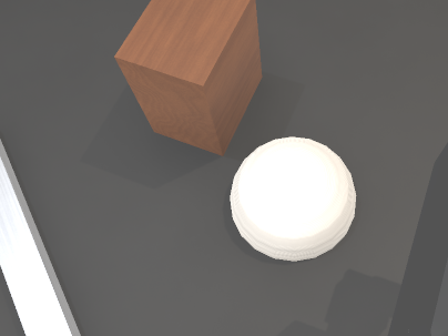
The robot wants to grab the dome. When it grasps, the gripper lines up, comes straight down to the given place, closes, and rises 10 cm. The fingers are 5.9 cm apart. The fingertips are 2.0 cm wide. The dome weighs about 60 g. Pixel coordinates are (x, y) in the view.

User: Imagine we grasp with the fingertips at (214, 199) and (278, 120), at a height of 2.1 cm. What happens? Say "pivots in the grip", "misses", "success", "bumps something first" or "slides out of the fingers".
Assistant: slides out of the fingers
